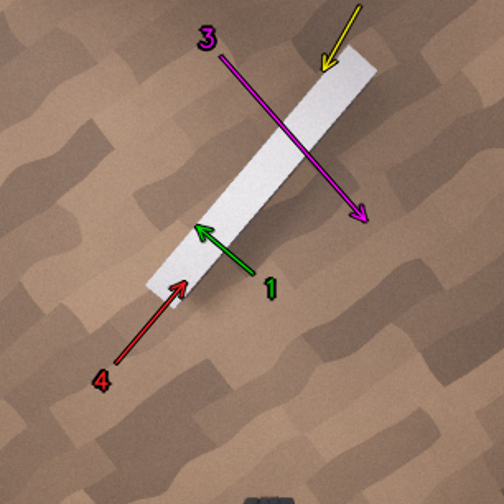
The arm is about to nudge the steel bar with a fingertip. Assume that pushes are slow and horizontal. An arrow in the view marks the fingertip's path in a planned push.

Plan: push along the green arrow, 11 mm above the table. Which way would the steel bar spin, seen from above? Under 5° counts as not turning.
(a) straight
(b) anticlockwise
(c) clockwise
c
